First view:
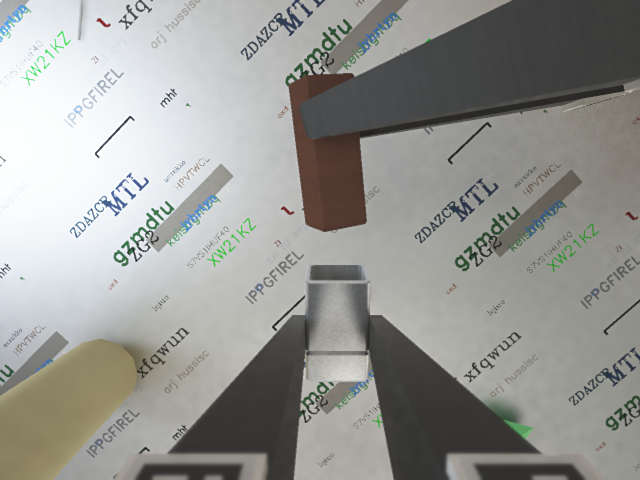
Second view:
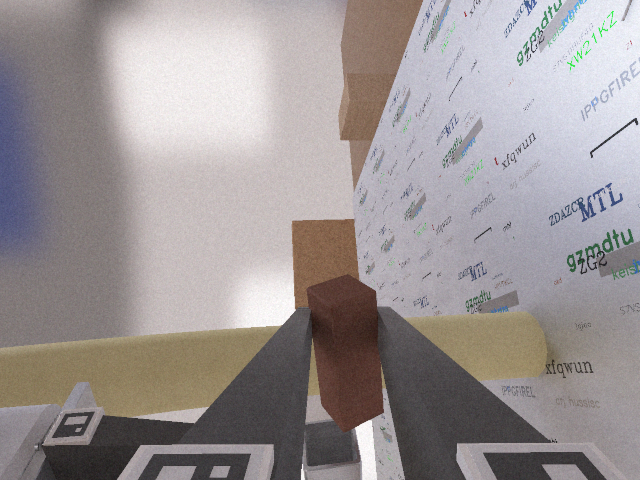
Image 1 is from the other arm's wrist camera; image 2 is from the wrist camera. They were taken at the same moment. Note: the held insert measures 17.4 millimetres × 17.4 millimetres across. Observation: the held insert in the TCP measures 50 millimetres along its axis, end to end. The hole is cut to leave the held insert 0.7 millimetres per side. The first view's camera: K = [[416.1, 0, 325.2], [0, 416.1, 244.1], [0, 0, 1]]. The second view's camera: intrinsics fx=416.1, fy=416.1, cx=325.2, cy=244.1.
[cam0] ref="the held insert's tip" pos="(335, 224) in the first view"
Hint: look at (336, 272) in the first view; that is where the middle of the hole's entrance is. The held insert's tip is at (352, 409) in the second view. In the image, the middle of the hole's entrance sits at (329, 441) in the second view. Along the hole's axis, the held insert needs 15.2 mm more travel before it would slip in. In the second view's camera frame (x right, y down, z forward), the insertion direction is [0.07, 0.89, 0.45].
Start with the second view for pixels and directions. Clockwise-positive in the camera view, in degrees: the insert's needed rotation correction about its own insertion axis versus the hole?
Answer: 24°
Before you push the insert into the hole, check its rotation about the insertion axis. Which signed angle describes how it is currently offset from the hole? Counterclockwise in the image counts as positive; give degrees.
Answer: +24°
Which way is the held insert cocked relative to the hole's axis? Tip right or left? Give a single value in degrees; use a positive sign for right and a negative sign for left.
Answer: 2
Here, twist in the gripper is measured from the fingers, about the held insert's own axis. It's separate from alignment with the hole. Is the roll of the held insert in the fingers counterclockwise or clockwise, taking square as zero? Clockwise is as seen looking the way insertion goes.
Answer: Counterclockwise
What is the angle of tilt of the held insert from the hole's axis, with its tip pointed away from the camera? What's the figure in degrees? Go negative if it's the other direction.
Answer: -6
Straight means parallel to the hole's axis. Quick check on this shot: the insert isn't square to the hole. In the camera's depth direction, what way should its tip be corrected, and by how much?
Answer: Away from the camera, 6°
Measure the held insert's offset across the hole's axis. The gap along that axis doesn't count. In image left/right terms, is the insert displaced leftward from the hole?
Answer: No
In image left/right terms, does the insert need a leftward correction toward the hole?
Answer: Yes
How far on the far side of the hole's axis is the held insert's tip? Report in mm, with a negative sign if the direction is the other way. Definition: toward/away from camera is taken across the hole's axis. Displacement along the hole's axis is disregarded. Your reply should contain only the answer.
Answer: 1.0
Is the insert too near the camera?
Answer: No
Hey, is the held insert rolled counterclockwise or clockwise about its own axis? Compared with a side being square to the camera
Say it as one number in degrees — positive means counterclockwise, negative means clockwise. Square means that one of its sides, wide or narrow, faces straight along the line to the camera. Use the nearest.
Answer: 28
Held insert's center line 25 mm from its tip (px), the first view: (328, 155)
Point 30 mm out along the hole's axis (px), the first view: (337, 186)
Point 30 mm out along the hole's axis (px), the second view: (324, 383)
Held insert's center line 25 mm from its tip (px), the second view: (346, 353)
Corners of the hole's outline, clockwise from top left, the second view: (304, 424), (350, 418), (357, 460), (306, 467)
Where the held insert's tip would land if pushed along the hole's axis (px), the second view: (353, 437)
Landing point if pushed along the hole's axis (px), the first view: (335, 265)
